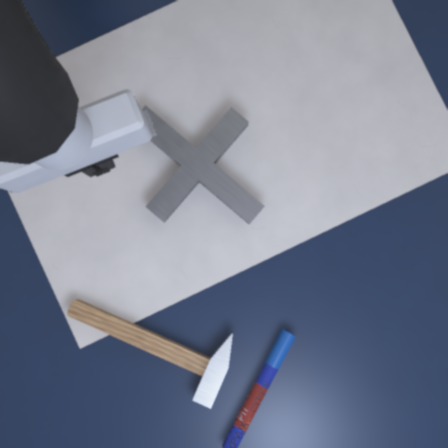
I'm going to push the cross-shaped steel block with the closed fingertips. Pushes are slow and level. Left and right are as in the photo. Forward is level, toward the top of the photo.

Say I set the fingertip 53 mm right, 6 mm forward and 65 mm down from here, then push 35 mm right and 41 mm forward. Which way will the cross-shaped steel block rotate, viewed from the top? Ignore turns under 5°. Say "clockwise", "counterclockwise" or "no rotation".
clockwise
